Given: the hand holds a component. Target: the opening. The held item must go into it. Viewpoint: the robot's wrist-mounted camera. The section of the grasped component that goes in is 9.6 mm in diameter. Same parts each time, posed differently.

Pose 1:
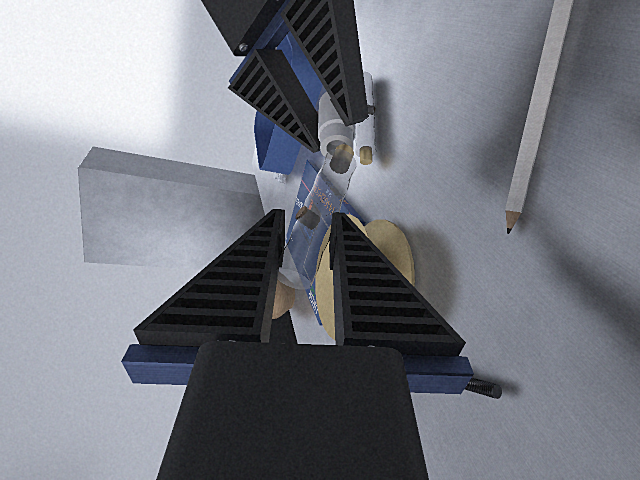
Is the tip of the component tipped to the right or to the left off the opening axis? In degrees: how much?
right, 16.2°
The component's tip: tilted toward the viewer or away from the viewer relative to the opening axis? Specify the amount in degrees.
away, 3.2°

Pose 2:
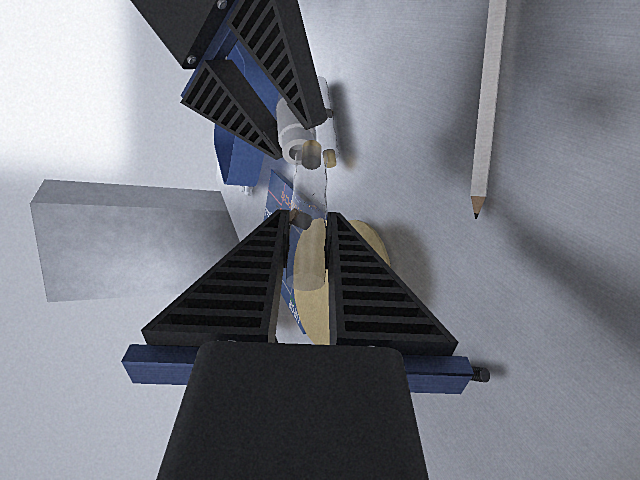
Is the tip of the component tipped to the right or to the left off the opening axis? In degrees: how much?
right, 7.9°
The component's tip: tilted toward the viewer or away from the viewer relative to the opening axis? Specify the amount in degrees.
away, 0.6°

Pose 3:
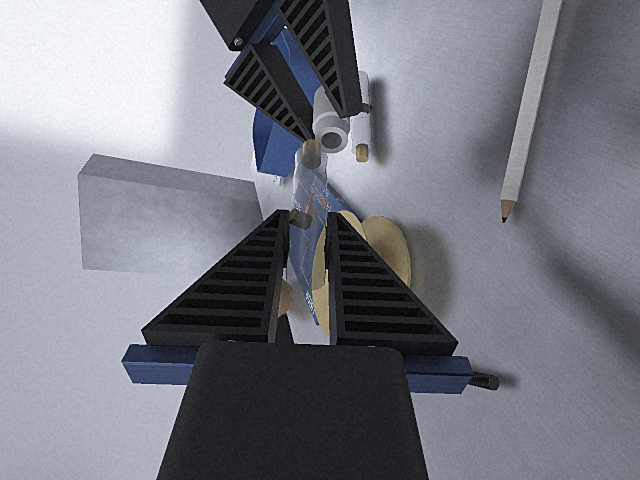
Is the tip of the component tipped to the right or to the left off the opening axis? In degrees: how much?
0.0°
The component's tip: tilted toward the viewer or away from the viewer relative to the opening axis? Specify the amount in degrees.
toward, 0.5°

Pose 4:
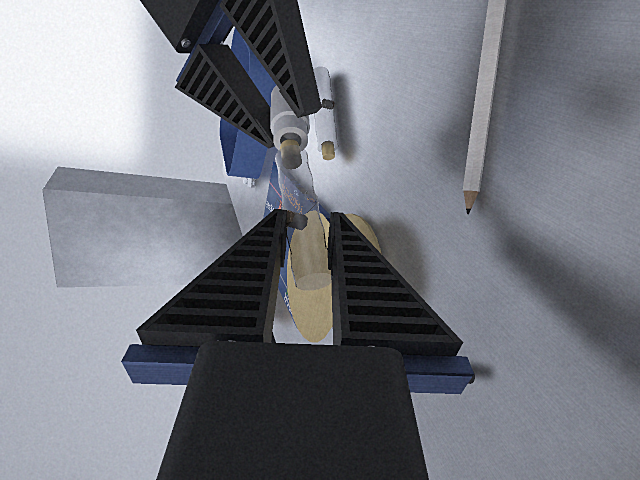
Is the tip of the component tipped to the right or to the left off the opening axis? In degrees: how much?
left, 5.8°
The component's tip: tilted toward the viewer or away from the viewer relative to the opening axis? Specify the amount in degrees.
toward, 0.3°

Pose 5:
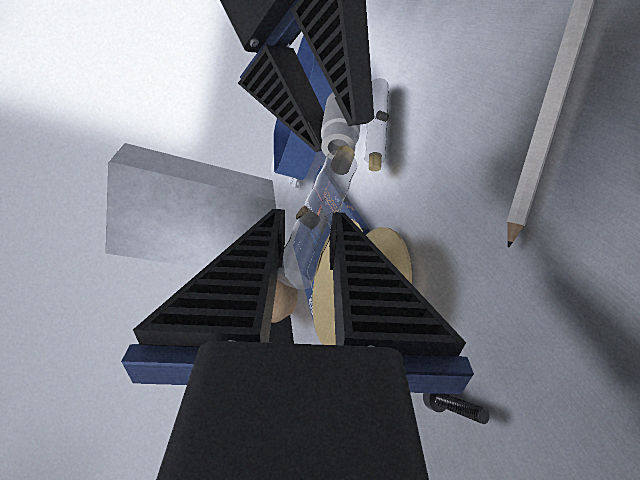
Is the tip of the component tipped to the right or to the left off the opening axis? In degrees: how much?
right, 11.3°
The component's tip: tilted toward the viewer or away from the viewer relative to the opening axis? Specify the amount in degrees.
away, 0.6°

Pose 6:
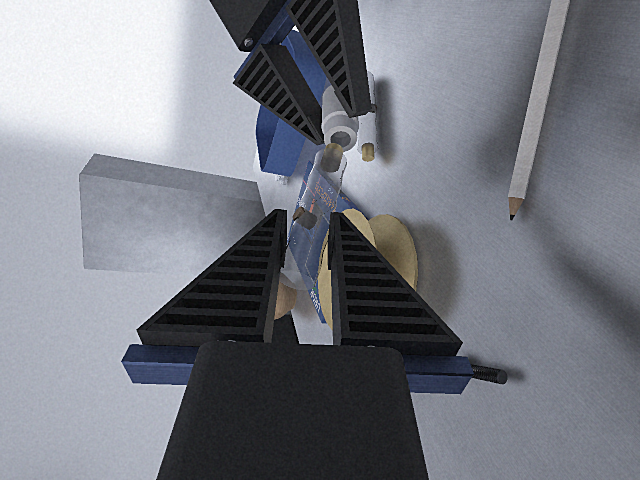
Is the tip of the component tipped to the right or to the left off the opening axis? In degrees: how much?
right, 11.1°
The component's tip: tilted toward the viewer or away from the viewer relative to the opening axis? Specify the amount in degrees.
away, 1.7°

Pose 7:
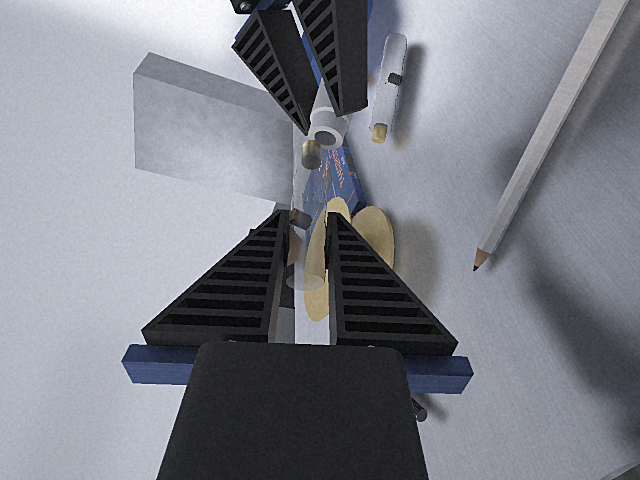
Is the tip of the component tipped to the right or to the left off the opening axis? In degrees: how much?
left, 9.3°
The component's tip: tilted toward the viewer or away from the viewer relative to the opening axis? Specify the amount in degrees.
away, 14.5°

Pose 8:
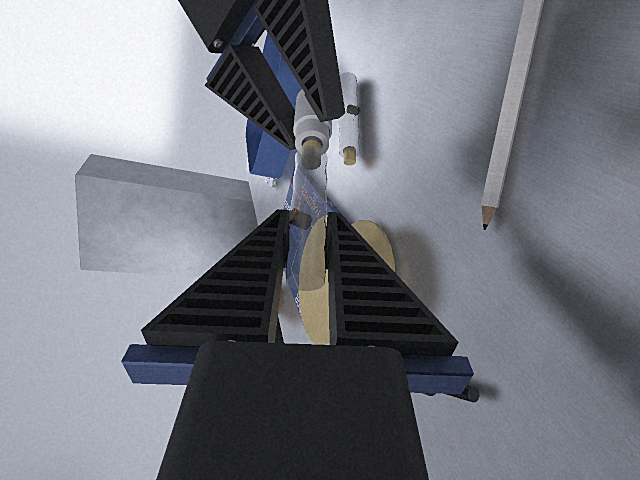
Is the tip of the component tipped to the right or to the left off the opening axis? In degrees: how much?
0.0°
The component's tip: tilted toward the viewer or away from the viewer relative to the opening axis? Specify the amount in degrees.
0.0°
